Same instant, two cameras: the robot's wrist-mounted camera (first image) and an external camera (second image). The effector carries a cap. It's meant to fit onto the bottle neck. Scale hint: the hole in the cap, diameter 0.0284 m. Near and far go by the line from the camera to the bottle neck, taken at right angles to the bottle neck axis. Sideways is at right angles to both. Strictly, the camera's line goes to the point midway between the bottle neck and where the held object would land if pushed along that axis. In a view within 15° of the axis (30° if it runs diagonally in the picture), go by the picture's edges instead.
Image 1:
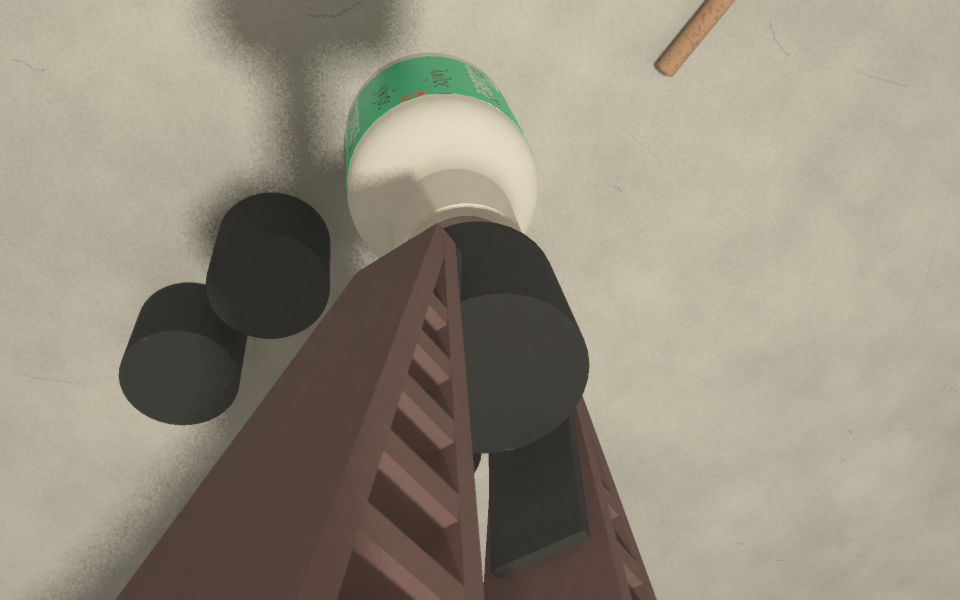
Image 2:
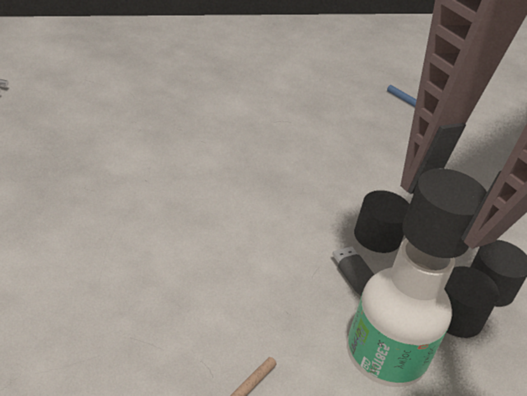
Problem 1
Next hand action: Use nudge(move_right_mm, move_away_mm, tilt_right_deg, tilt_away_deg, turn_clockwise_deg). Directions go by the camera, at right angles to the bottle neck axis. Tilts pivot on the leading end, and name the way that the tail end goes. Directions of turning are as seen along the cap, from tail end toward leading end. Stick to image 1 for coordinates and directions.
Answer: nudge(-0.1, 0.0, 0, 0, 0)
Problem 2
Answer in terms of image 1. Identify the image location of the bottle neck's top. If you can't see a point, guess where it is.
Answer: [463, 264]
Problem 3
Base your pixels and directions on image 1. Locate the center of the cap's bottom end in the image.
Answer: [472, 296]
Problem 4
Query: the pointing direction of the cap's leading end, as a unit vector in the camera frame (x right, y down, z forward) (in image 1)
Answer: [-0.14, -0.50, 0.86]
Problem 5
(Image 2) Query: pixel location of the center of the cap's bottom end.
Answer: [435, 234]
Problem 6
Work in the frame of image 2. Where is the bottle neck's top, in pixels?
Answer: [427, 253]
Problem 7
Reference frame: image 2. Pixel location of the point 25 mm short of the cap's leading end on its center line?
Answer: [452, 193]
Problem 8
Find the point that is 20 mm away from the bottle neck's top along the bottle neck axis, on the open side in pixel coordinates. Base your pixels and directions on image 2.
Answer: [440, 222]
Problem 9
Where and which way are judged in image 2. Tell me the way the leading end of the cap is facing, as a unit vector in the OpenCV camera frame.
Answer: [-0.14, 0.76, 0.64]
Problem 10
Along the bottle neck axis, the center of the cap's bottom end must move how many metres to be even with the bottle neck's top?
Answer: 0.0128 m
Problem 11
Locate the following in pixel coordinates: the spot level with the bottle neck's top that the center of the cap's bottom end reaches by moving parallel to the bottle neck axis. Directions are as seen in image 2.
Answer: [427, 253]
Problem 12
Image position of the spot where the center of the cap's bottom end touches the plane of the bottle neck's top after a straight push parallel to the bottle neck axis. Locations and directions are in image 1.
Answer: [464, 265]
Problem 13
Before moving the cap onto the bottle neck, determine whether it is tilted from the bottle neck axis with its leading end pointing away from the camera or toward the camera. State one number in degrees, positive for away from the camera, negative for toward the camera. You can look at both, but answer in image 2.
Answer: 0
